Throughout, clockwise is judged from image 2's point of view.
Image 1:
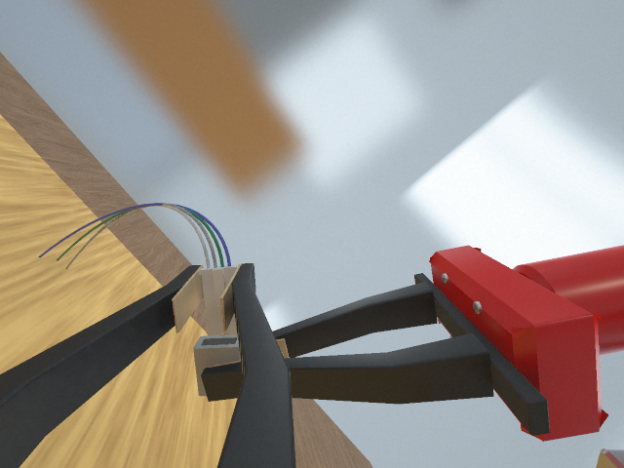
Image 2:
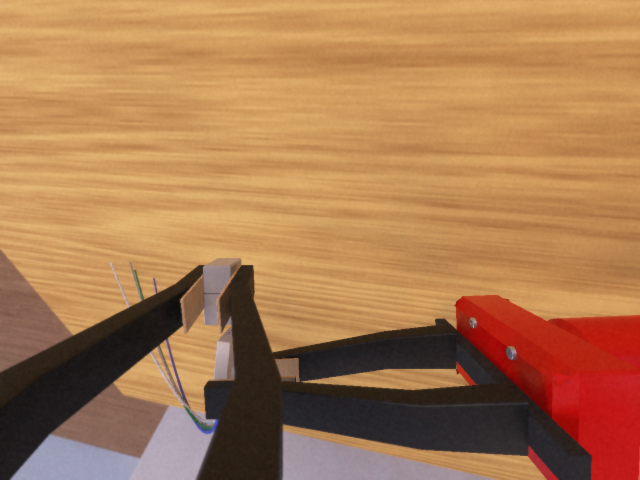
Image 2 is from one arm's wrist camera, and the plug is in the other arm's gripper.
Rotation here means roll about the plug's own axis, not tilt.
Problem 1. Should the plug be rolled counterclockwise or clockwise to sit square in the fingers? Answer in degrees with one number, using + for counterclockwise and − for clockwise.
+5
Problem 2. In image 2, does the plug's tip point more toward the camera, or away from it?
toward
